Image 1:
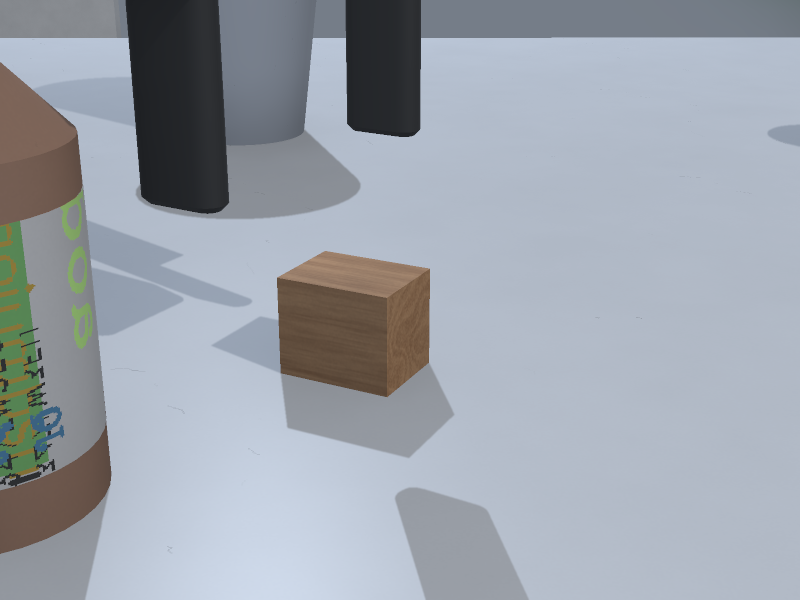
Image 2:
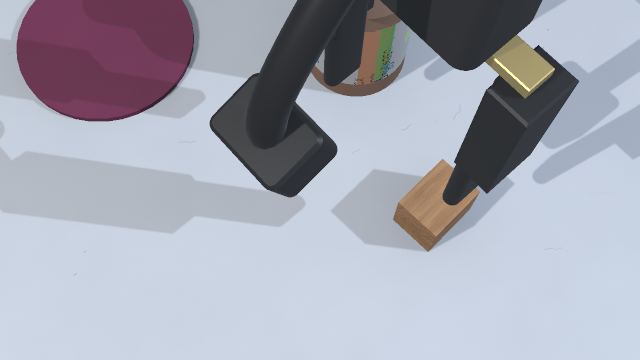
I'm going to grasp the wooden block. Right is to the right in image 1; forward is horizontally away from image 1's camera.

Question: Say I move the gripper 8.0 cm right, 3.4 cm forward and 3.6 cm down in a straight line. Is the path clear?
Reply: Yes.
